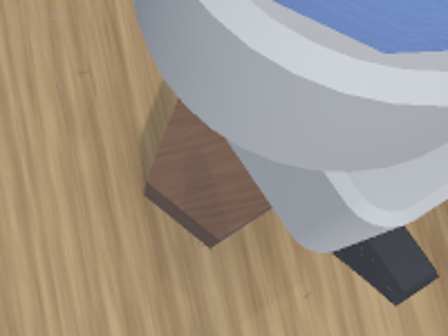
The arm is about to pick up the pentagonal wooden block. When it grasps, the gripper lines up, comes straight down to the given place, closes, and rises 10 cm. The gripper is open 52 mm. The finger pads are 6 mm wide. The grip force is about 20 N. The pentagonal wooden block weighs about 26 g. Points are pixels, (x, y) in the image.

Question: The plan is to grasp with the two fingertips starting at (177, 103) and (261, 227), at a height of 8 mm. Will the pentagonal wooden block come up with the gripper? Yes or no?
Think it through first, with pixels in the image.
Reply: Way in: clear.
The fingers overlap it by 20 mm from their tips.
Width at the pads: 45 mm
Once gripped, the pads press on it about 10° from head-on.
Weight: about 26 g
Center of mass: (216, 169), 4 mm horizontally from the middle of where it's gripped
The pads can hold that.
Answer: Yes
